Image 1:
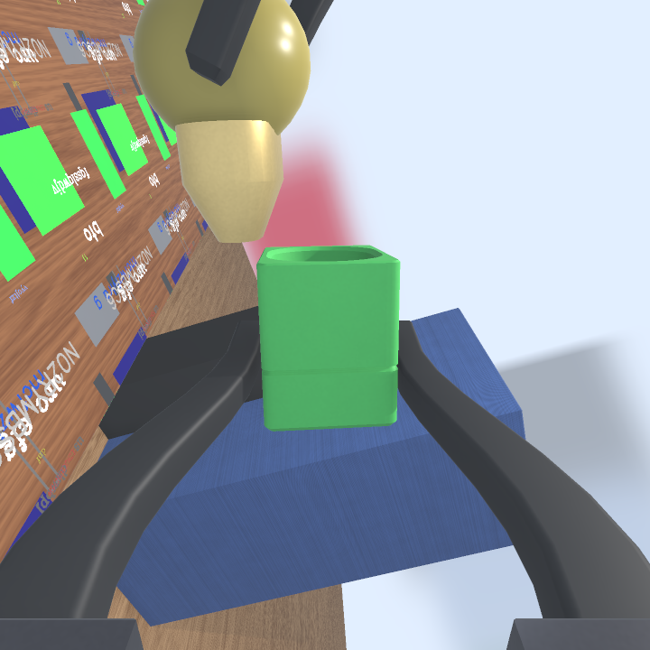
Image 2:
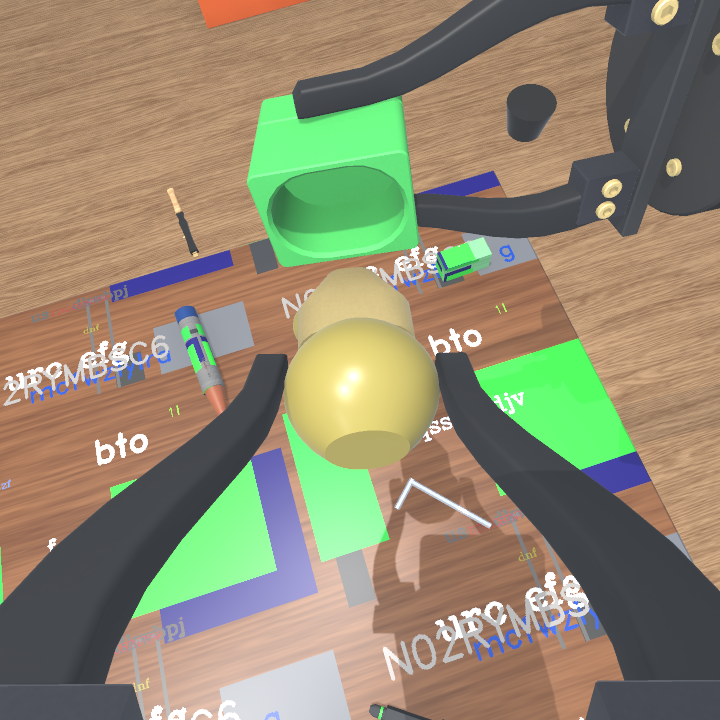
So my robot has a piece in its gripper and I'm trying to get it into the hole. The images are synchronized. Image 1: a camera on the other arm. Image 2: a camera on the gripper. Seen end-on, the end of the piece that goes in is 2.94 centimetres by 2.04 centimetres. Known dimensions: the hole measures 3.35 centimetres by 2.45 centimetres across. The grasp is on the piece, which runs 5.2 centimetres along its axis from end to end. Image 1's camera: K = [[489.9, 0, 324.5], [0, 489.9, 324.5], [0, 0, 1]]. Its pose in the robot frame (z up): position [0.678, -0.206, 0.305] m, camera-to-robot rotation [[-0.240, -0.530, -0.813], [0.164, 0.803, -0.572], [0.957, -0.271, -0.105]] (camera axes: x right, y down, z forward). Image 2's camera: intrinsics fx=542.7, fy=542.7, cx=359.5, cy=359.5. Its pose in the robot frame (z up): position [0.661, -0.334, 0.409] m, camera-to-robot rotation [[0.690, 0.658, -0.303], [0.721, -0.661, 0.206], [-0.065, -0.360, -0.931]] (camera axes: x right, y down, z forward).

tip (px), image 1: (241, 238)
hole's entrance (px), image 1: (323, 252)
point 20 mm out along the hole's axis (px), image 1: (321, 164)
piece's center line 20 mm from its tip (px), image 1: (232, 147)
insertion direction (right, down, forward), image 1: [0.01, 0.97, 0.24]
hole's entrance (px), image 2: (337, 215)
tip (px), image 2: (350, 280)
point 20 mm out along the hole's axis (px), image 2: (336, 271)
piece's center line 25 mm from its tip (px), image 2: (357, 353)
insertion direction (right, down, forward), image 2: [-0.01, -0.80, 0.60]
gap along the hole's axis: 3.7 mm
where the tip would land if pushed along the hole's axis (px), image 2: (350, 270)
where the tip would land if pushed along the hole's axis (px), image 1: (242, 254)
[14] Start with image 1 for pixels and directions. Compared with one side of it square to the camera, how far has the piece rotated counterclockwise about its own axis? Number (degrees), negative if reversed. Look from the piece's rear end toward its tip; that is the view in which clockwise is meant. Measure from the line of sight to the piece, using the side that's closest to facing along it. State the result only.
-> -14
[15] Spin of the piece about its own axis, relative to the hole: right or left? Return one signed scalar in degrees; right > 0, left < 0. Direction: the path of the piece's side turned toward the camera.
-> -8
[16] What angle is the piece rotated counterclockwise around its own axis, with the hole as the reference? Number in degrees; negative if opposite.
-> -8
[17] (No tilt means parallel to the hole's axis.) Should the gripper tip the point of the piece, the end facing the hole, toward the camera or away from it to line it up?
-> Toward the camera
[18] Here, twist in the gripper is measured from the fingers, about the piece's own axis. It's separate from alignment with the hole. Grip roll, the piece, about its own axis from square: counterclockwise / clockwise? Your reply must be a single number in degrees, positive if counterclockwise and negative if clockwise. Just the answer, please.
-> +2
